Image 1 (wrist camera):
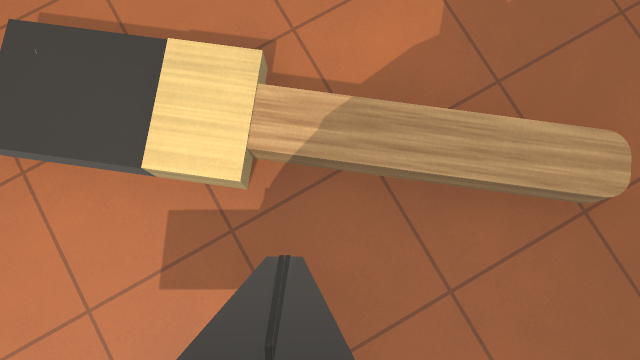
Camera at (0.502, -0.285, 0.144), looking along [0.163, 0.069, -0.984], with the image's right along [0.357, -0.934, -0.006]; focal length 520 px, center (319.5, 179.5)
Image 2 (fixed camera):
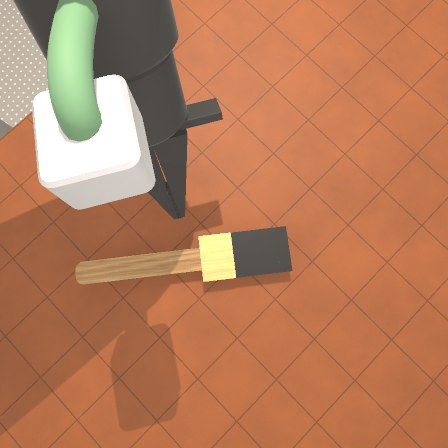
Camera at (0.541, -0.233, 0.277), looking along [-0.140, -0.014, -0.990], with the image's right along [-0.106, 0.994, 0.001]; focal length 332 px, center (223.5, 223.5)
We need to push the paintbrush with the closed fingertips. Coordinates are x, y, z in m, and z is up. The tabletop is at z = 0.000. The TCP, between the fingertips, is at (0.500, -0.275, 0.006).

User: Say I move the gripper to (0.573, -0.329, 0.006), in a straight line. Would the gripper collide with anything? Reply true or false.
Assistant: true
